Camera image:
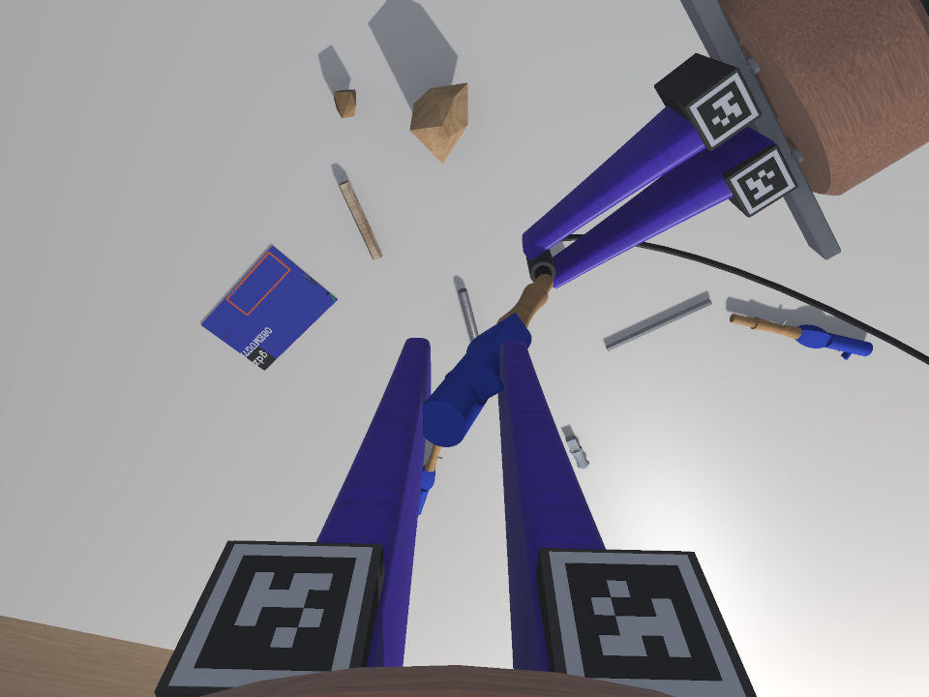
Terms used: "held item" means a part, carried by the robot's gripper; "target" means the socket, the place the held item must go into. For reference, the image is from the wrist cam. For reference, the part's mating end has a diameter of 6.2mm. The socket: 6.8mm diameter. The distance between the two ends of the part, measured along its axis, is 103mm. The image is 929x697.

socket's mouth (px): (542, 273)
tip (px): (545, 282)
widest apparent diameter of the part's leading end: 17 px
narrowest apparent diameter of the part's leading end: 17 px
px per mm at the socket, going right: 2.7
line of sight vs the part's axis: 19 deg
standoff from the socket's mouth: 11 mm
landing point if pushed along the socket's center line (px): (541, 269)
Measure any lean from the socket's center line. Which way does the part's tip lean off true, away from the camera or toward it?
Away
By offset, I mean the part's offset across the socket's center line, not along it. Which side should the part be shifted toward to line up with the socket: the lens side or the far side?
the far side
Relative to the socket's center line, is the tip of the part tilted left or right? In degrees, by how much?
15 deg right
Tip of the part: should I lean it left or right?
Left.
